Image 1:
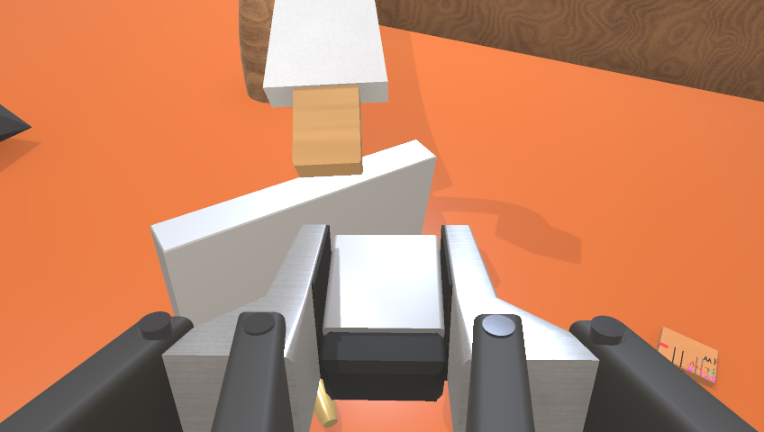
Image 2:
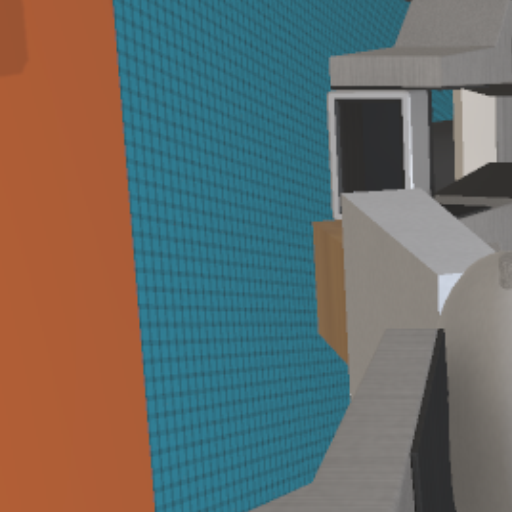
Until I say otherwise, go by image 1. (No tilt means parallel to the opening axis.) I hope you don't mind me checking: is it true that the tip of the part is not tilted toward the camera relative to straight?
Yes

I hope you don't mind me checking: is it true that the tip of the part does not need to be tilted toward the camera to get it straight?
No

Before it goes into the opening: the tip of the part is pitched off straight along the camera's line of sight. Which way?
Away from the lens

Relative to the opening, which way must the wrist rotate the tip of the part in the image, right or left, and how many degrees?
Left, 6 degrees

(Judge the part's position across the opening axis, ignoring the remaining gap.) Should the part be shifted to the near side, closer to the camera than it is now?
Yes

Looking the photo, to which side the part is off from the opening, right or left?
Left

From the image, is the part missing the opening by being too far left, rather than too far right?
Yes

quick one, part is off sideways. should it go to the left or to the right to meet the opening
to the right
